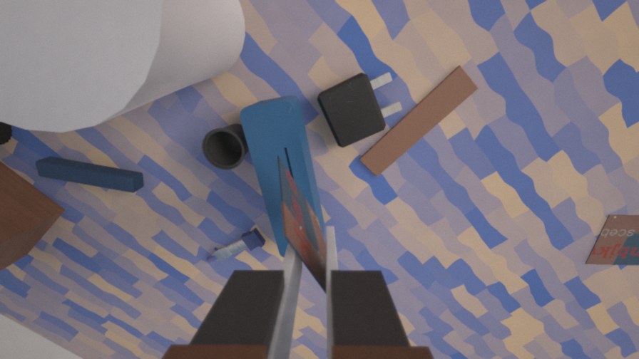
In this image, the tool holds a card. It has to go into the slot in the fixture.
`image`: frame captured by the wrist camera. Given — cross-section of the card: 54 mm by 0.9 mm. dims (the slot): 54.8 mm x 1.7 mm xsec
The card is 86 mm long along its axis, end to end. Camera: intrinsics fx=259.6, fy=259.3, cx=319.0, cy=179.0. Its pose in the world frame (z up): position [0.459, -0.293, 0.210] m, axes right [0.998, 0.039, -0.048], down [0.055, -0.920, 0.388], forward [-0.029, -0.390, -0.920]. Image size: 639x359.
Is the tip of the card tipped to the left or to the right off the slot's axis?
Left
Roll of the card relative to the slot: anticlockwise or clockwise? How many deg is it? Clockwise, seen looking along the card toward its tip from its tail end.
Anticlockwise, 17°
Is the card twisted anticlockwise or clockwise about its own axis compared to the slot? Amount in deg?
Anticlockwise, 17°
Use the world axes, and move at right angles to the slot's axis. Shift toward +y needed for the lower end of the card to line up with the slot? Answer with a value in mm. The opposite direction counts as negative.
-3.4
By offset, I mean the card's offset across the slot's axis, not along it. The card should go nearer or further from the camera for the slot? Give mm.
Further, 4.8 mm.
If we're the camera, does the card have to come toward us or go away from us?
away from us
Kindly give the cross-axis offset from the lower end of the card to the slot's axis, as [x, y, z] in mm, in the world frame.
[-5.6, -3.4, 0.0]
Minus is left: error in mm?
4.5 mm
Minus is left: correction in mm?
-4.5 mm
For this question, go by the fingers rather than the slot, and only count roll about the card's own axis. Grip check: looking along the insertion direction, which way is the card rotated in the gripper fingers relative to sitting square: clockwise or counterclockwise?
Counterclockwise
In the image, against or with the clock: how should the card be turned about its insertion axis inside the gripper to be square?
with the clock
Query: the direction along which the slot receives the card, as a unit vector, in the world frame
[0.00, 0.00, -1.00]
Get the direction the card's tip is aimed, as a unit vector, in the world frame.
[-0.22, 0.00, -0.98]
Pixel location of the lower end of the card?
(298, 188)
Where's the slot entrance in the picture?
(293, 183)
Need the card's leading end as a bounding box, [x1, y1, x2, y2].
[278, 157, 316, 216]
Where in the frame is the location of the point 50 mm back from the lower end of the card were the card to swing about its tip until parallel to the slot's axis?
(286, 231)
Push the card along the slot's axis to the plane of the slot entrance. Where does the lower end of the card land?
(301, 179)
